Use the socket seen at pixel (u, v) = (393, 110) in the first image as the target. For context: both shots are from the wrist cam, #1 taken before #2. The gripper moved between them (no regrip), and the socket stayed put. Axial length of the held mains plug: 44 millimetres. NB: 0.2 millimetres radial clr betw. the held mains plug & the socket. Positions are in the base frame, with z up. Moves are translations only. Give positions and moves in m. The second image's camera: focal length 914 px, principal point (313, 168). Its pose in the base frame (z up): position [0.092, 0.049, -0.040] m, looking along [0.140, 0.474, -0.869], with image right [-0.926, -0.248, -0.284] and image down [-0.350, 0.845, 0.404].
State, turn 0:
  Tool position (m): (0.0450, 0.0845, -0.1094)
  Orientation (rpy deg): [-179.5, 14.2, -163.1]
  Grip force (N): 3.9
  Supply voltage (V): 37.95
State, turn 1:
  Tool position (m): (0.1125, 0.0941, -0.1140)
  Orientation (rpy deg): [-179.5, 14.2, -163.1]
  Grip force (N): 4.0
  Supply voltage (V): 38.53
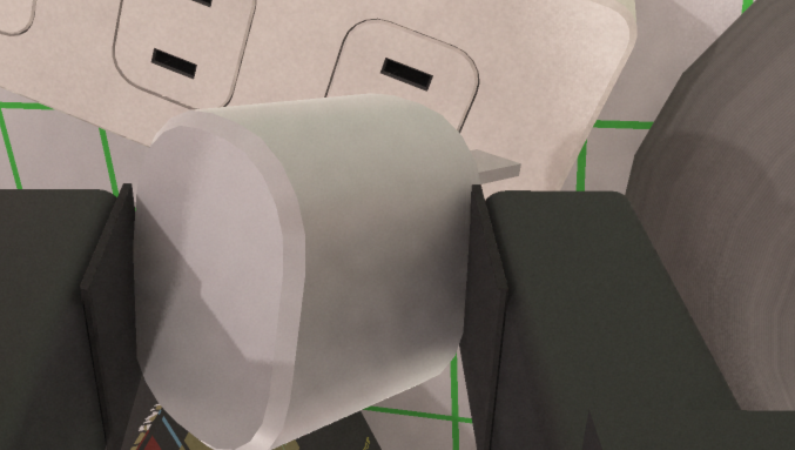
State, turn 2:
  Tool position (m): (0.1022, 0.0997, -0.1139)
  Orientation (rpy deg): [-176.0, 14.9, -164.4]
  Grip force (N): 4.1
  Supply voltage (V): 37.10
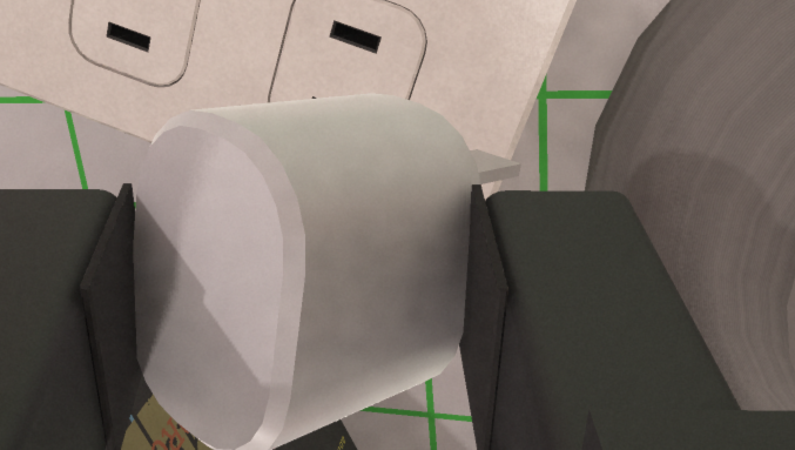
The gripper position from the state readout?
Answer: (0.1022, 0.0997, -0.1139)
